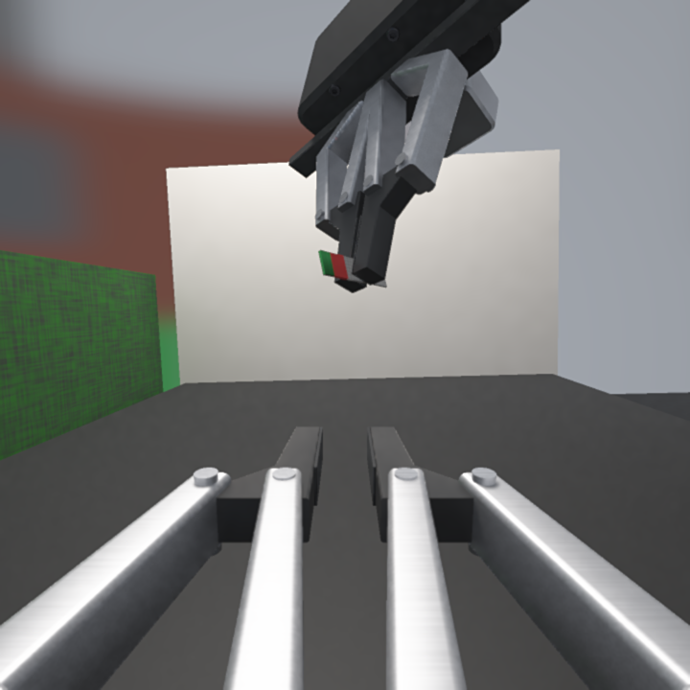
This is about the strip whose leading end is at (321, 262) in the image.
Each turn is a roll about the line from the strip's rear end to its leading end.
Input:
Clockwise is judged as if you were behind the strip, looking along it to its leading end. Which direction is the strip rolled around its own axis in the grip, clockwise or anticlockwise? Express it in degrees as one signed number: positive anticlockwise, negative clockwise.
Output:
-8.3
